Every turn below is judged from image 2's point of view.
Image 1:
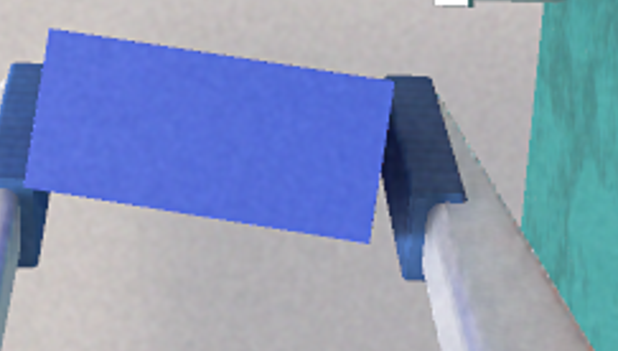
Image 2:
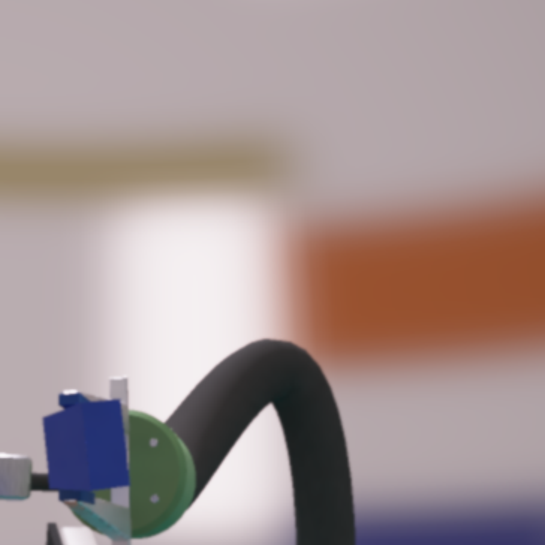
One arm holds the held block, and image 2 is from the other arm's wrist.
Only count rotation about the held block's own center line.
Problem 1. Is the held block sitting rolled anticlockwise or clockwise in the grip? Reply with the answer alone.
anticlockwise
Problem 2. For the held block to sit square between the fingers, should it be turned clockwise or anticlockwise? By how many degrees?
clockwise, 7°
